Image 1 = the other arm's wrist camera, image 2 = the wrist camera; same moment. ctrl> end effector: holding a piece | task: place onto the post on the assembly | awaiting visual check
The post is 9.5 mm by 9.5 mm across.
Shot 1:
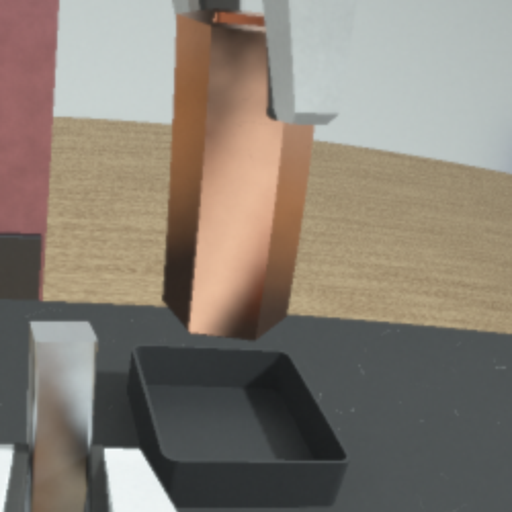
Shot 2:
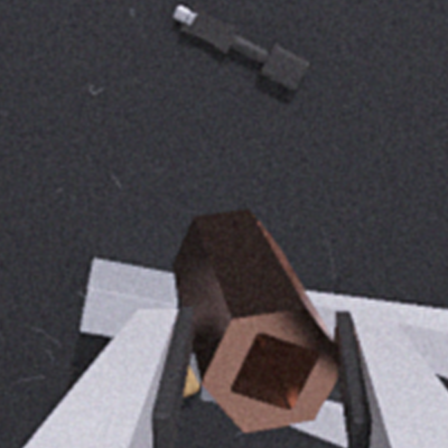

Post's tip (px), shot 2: (226, 381)
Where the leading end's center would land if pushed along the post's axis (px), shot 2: (227, 252)
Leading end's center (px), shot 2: (226, 256)
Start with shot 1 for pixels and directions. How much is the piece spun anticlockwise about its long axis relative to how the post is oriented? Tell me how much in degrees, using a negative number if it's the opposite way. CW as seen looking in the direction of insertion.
-19
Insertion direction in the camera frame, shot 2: [0.07, -0.33, 0.94]
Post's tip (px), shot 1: (62, 330)
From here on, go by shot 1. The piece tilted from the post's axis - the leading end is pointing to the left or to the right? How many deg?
Right, 1°
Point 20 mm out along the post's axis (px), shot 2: (219, 425)
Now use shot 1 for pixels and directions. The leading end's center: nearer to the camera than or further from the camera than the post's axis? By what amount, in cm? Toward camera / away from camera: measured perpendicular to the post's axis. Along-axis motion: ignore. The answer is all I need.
Further, 0.84 cm
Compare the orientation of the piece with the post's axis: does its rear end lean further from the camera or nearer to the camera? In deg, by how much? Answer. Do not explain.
Nearer, 12°
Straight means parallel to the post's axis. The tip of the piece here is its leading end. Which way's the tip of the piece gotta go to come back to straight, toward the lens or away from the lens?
Toward
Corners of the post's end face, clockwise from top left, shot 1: (29, 321), (88, 321), (98, 341), (35, 341)
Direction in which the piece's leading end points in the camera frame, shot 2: [-0.13, -0.40, 0.91]
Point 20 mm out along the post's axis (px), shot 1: (67, 203)
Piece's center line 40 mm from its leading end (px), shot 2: (266, 351)
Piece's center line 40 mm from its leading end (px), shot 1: (247, 64)
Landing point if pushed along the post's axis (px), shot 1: (222, 328)
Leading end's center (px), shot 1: (224, 309)
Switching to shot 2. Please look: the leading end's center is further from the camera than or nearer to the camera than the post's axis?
Nearer
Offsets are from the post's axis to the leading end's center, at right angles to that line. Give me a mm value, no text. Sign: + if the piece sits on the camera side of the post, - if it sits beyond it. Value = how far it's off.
26.3
